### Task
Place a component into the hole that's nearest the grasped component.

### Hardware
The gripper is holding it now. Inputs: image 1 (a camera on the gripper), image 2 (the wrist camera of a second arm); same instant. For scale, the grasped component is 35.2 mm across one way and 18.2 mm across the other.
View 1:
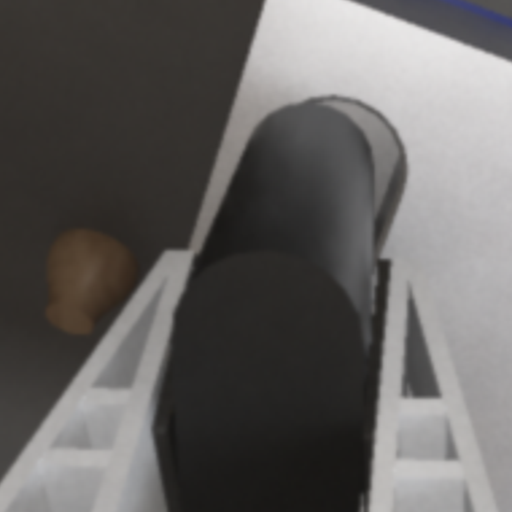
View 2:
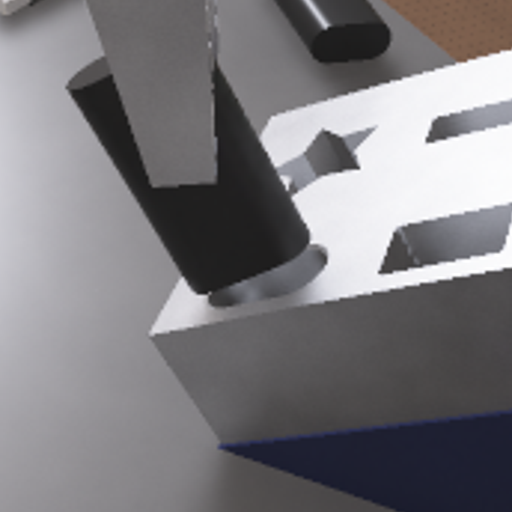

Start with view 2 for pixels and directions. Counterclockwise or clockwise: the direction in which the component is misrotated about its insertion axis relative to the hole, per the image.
counterclockwise

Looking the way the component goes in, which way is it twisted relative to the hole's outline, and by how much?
Counterclockwise, 19°

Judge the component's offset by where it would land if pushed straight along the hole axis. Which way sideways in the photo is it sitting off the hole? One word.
left

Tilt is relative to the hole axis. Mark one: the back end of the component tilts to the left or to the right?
right

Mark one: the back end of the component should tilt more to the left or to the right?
left
